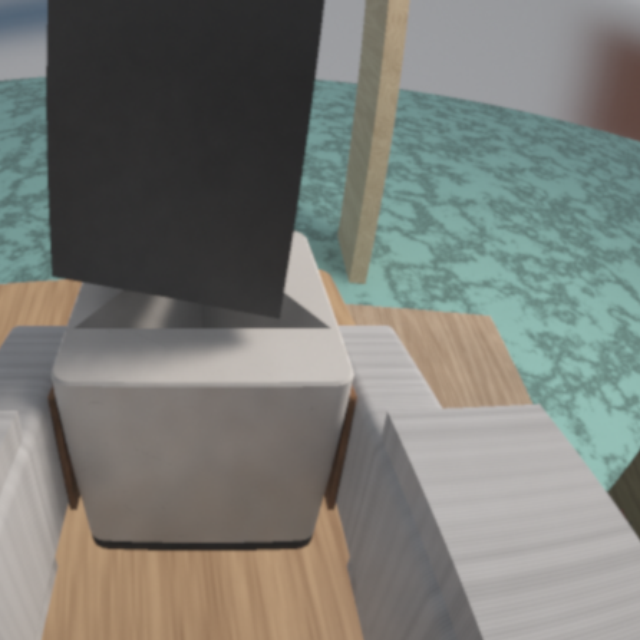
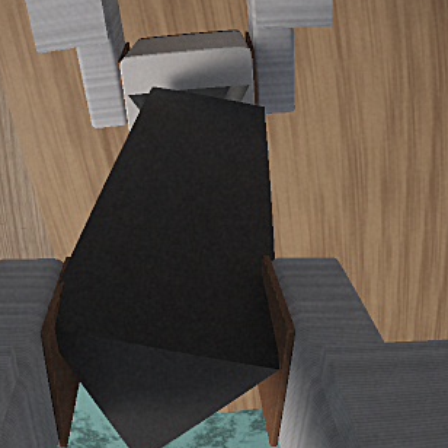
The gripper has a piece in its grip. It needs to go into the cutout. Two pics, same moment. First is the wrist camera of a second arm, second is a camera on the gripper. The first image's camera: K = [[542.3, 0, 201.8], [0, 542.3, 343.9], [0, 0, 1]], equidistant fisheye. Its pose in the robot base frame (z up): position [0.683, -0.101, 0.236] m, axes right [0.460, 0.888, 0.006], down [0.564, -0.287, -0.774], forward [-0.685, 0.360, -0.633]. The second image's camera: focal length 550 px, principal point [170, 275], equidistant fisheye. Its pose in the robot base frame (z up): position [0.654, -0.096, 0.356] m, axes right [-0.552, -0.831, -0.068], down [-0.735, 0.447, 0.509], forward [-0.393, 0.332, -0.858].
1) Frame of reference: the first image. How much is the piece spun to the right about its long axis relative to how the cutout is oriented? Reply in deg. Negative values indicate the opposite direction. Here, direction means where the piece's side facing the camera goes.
-14
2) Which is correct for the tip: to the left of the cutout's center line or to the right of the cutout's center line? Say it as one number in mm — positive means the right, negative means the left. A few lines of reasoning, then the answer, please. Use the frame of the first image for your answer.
Tip at [179, 268], cutout at [202, 289]
Gap along the axis ≈ 3.6 mm
Pushed straight in, it lands at [179, 288]
Its miss has a component of 22.4 px to the left
Scale that way ≈ 6.34 px/mm
Offset = 22.4 / 6.34 = 3.5 mm
Answer: -3.5
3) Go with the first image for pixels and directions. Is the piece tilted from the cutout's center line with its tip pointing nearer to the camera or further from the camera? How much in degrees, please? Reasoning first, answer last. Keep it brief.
If it were straight, the piece would be seen about 61° from end-on
It's seen about 65° from end-on
Its tail end leans 65 - 61 = 4° further from the camera, so its tip points nearer to the camera
Answer: nearer, 4 deg
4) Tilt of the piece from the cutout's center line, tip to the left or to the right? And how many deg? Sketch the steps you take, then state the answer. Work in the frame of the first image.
Tip at [179, 268]
30 mm back along its center line: [192, 71]
If it were straight, that would be at [175, 72]
The difference has a component of 17.2 px to the right
At about 7.51 px/mm, that's 17.2 / 7.51 = 2.3 mm
Its tail end leans asin(2.3 / 30) = 4° that way, so its tip points to the left
Answer: left, 4 deg
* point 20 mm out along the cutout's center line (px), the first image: [202, 167]
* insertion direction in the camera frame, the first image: [0.00, 0.80, 0.60]
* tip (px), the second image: [203, 125]
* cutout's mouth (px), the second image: [191, 122]
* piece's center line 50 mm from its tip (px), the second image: [187, 208]
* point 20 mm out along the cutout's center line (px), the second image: [190, 143]
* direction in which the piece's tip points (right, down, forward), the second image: [0.12, -0.61, 0.79]
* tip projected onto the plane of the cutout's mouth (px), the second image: [203, 122]
